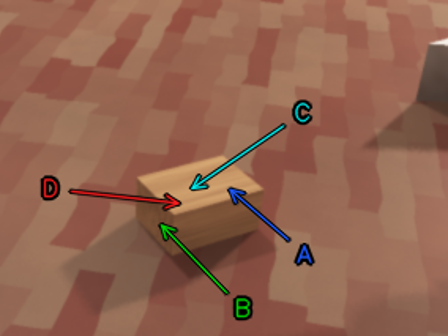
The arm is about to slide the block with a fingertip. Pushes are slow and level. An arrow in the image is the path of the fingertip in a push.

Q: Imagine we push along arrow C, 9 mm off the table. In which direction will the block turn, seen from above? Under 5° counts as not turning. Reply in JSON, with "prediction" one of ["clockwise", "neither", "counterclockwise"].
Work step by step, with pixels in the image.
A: The push goes from (283, 126) to (192, 188).
In the image, it goes mostly left.
The center of mass is at (198, 203). Projected to the push's height, it's at (198, 198).
The push's line passes above the center of mass.
Pushing left, above the center of mass, turns it counterclockwise.
Answer: {"prediction": "counterclockwise"}
